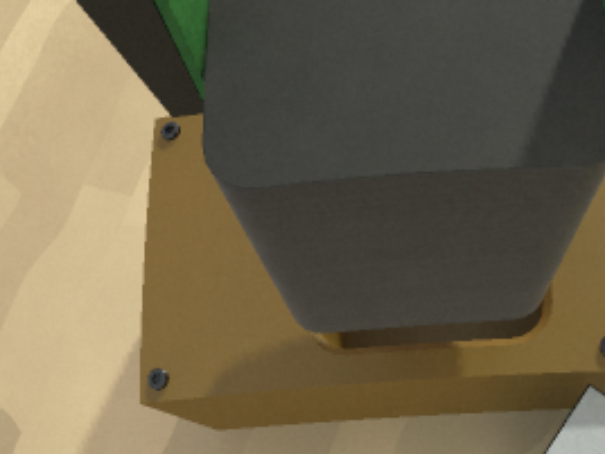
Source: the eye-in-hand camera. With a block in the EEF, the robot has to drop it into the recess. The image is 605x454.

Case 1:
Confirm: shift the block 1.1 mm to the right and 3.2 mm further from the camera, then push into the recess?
No. Swing the block's back end 7° to the left, pivoting on its bottom. Turn it 2° clockwise, as seen from its back end. Then make that move, and push it straight in.
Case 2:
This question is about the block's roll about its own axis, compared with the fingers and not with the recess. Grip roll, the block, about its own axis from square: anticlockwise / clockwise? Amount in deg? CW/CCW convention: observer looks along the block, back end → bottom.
Anticlockwise, 2°
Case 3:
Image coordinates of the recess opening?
(424, 232)
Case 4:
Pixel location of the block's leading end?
(410, 207)
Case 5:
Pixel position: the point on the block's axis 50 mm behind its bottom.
(407, 77)
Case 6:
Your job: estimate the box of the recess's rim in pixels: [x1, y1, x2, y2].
[314, 128, 546, 349]
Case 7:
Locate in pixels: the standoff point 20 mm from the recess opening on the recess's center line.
(413, 198)
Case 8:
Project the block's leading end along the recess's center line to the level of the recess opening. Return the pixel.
(424, 246)
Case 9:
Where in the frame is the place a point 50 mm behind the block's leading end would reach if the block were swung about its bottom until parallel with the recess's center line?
(364, 81)
